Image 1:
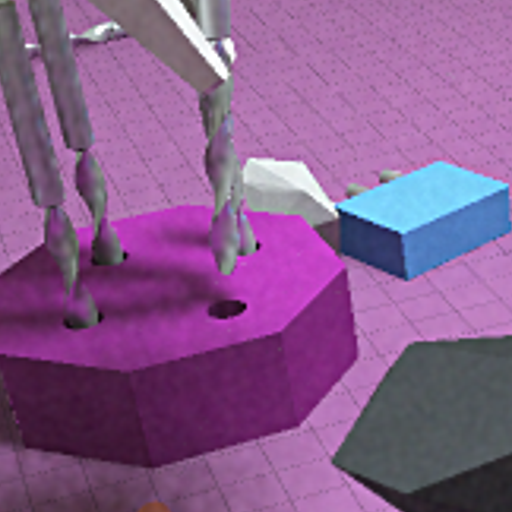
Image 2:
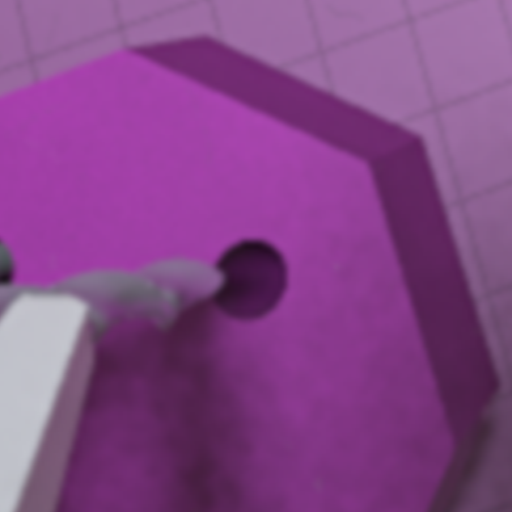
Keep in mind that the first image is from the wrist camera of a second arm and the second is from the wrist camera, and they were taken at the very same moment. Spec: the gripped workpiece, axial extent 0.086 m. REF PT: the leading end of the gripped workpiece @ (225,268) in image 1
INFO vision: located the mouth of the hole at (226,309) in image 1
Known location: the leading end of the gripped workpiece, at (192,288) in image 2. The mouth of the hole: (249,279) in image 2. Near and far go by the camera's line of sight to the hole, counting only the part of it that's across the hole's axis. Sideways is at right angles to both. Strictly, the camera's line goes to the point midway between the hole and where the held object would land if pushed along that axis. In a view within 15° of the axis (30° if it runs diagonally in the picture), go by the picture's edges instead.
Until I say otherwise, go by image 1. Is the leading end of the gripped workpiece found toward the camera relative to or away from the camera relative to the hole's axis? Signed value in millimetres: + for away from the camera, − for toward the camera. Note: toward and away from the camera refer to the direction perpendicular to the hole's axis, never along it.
3
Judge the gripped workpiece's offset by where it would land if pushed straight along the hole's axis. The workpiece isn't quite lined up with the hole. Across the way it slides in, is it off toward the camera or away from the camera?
away
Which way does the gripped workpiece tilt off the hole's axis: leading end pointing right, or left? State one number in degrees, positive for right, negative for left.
-8
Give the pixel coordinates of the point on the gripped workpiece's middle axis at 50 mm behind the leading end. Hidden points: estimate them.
(213,20)
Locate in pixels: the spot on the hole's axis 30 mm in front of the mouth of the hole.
(198,171)
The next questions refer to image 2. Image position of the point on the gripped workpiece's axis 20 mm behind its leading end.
(105,306)
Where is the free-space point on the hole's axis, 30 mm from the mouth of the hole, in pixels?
(121,356)
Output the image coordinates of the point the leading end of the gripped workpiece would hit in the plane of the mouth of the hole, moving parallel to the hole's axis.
(222,271)
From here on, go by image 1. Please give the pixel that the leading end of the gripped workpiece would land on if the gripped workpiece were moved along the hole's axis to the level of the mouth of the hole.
(232,302)
